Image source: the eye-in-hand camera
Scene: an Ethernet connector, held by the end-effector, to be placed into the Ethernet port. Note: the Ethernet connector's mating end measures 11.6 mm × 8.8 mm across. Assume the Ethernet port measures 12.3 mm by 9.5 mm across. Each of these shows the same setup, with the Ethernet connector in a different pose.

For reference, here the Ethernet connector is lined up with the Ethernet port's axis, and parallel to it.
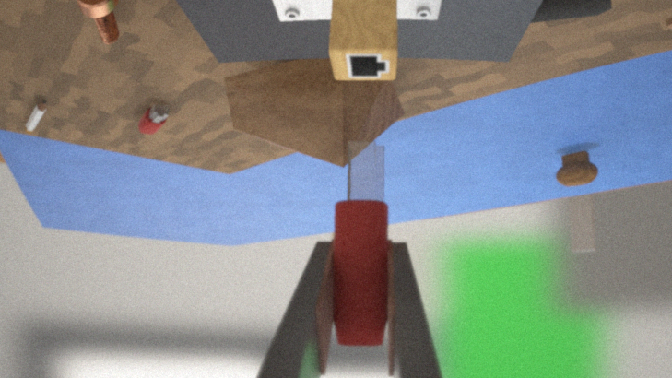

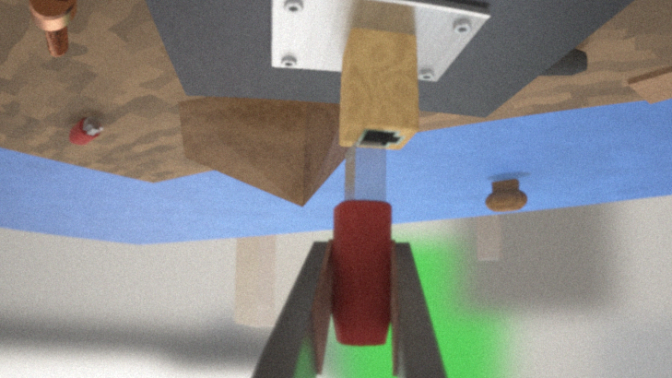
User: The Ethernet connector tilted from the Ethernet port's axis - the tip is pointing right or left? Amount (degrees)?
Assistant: 0 degrees
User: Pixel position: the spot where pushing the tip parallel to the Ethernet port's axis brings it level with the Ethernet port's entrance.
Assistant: (362, 137)

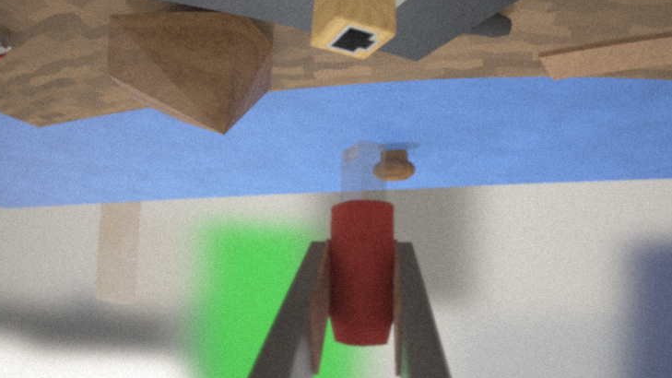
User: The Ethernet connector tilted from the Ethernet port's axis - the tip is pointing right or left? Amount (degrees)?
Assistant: Left, 1 degree
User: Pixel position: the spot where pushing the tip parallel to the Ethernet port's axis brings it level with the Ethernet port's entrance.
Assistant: (366, 44)

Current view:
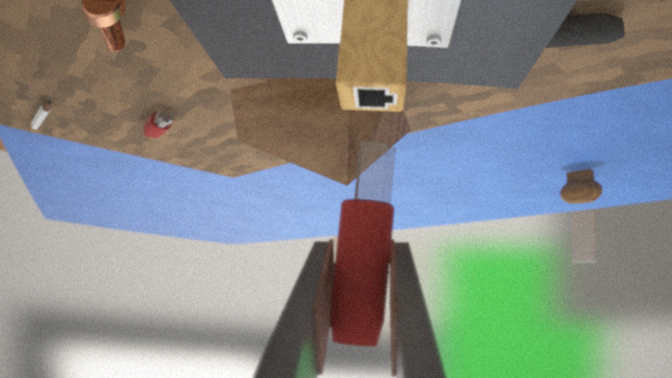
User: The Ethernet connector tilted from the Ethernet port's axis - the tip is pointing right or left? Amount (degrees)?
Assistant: Right, 3 degrees
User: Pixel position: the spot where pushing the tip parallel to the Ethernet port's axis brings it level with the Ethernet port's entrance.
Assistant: (376, 97)

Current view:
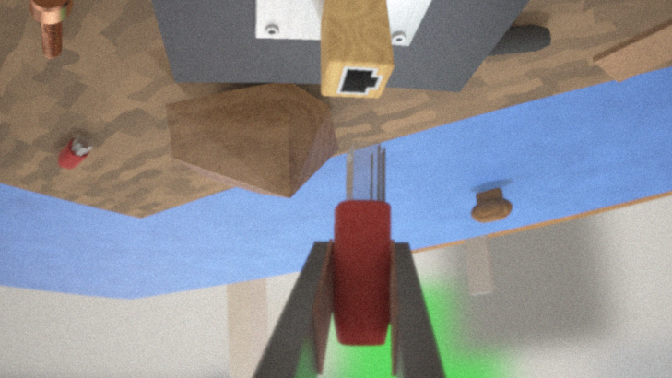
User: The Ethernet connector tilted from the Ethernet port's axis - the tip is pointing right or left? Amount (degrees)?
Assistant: Right, 4 degrees
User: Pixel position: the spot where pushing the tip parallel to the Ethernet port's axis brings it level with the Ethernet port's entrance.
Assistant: (358, 77)

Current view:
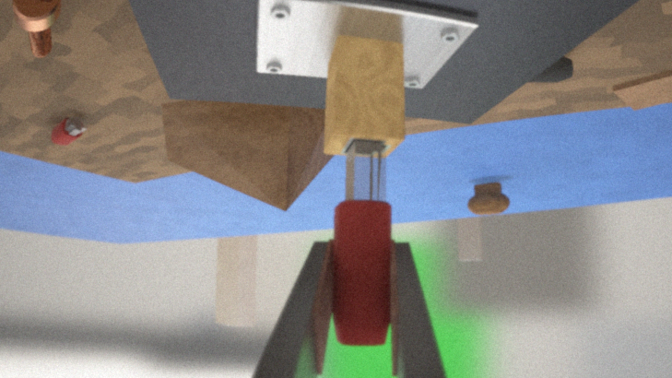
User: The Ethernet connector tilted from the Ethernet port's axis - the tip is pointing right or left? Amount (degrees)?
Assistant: 0 degrees
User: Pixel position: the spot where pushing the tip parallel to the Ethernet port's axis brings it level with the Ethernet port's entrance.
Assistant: (363, 147)
